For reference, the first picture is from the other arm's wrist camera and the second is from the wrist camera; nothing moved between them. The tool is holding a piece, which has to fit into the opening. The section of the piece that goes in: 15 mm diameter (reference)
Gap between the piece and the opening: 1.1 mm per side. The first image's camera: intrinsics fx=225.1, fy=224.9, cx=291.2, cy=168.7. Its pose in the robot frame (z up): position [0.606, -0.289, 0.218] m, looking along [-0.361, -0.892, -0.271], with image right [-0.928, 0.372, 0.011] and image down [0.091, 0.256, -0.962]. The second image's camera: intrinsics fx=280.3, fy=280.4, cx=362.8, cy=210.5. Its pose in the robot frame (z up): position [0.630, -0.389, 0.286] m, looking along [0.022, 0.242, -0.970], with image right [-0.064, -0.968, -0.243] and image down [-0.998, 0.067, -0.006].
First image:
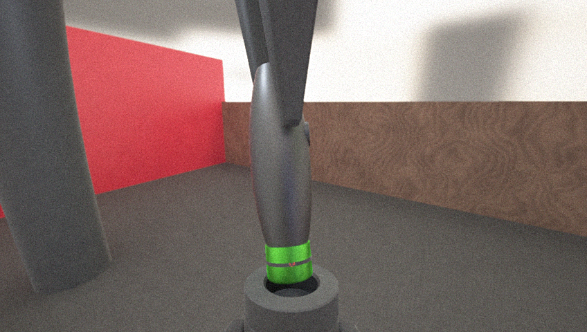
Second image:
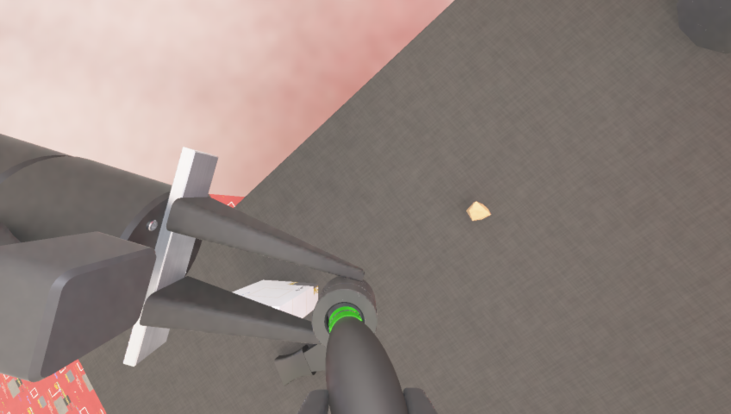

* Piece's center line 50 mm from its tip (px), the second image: [365, 395]
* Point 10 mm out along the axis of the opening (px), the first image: [291, 250]
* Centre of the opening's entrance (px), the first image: [291, 280]

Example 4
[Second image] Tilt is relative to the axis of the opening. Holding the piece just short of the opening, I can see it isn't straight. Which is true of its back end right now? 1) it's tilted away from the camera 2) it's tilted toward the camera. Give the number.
2

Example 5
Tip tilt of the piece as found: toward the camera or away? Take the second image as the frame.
As found, the tip is tilted 4° away from the camera.
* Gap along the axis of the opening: 1.4 mm

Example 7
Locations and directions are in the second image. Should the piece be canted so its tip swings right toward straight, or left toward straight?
Right

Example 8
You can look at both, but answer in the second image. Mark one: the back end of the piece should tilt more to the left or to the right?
left
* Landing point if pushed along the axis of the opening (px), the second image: [345, 320]
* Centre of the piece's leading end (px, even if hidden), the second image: [345, 322]
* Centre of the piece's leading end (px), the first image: [290, 275]

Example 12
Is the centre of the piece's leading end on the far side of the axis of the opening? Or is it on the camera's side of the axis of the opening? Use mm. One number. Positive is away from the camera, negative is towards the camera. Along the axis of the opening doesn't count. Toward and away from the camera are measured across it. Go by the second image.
-0.4
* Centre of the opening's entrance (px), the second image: [344, 321]
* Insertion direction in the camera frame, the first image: [0.00, 1.00, 0.03]
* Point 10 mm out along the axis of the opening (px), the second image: [342, 332]
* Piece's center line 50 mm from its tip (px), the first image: [277, 130]
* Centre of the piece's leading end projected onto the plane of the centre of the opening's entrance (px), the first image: [290, 280]

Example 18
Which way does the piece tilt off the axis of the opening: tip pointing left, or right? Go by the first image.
Right

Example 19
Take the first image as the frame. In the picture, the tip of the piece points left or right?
right
